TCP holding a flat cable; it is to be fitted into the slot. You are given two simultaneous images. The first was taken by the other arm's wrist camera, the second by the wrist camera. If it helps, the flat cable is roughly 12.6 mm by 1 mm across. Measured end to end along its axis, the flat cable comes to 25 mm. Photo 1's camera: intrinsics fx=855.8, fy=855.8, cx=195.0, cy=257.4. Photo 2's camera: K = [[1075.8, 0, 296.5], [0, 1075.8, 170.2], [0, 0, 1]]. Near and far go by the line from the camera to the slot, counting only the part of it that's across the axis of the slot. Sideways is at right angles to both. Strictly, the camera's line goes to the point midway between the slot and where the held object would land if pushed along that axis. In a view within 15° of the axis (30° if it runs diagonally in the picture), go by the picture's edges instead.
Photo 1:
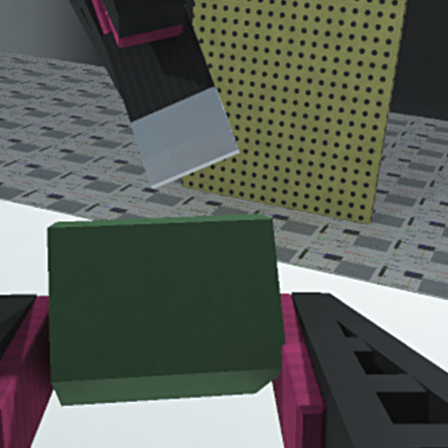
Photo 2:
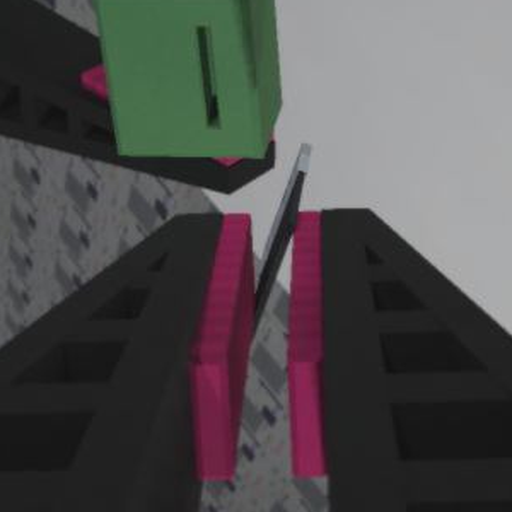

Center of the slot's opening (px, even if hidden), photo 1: (152, 252)
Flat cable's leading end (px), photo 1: (195, 169)
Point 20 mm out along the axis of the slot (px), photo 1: (142, 93)
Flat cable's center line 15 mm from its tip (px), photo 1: (162, 76)
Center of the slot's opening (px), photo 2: (207, 78)
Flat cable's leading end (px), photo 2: (288, 195)
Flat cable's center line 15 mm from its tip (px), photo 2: (277, 245)
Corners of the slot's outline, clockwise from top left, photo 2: (196, 27), (208, 27), (219, 127), (207, 127)
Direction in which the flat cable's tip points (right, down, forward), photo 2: [0.06, -0.30, 0.95]
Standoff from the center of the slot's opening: 14.7 mm
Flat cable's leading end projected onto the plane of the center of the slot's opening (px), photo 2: (306, 132)
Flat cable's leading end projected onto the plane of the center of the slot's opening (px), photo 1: (203, 276)
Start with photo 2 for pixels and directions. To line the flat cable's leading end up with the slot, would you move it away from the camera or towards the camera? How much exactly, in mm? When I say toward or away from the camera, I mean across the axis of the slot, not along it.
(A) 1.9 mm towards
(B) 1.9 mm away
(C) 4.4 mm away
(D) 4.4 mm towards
A
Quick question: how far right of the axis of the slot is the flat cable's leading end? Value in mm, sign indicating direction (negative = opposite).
+13.5
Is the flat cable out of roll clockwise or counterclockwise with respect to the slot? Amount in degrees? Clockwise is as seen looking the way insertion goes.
21° clockwise
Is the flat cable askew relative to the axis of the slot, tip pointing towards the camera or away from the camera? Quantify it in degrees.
14° away
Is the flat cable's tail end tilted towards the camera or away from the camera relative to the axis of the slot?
Towards
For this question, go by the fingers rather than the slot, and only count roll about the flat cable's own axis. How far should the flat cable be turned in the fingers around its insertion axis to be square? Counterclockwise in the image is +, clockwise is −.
21°
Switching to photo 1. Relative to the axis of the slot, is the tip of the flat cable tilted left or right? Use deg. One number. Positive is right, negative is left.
+13
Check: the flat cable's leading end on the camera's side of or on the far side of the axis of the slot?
Far side
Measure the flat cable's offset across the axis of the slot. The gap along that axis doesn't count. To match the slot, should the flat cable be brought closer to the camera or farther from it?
Closer
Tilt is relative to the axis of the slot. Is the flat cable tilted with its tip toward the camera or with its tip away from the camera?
It's tilted 4° with its tip toward the camera.
